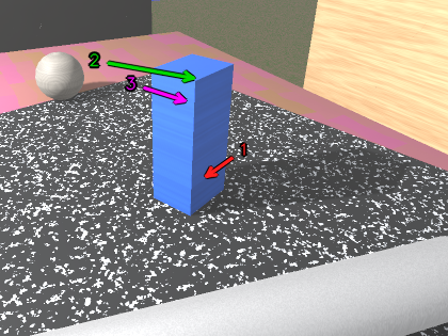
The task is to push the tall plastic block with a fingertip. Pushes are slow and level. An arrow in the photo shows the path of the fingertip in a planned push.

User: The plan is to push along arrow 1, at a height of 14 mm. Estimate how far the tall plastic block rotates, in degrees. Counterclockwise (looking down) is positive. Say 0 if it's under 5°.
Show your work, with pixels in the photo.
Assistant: The push goes from (231, 158) to (206, 176).
In the photo, it goes mostly left.
The center of mass is at (191, 134). Projected to the push's height, it's at (189, 175).
The push's line passes below the center of mass.
Pushing left, below the center of mass, turns it clockwise.
Answer: -32
